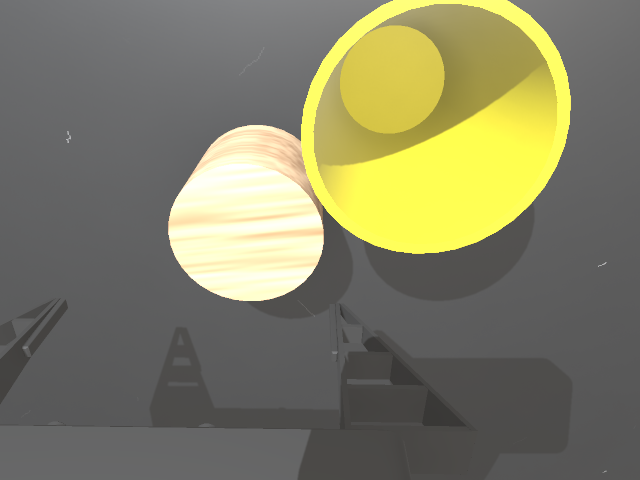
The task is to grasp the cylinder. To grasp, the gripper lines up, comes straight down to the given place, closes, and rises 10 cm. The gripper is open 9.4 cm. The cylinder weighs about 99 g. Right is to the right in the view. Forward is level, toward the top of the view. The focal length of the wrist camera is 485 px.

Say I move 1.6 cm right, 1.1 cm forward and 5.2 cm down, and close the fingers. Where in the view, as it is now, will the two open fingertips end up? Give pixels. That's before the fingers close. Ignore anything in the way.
(150, 214) and (361, 219)

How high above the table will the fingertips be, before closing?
3.2 cm

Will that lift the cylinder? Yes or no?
Yes

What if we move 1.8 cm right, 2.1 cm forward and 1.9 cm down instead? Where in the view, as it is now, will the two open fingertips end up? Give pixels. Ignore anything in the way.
(125, 227) and (375, 232)

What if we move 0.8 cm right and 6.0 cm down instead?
(143, 227) and (344, 232)

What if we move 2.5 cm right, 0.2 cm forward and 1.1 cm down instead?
(144, 281) and (392, 286)

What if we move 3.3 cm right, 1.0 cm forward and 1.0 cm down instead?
(162, 264) and (416, 269)
